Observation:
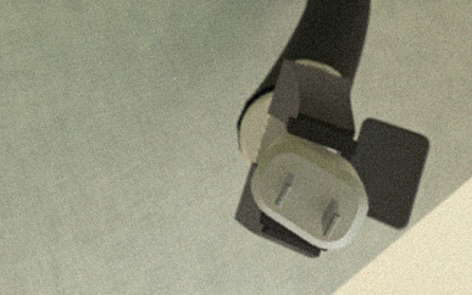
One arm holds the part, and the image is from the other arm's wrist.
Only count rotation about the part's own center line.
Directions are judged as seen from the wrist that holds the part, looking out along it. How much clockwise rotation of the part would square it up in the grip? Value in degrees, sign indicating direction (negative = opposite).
10.5
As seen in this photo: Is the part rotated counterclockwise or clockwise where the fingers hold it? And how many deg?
clockwise, 10.5 degrees
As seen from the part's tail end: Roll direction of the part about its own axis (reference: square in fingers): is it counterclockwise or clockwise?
counterclockwise
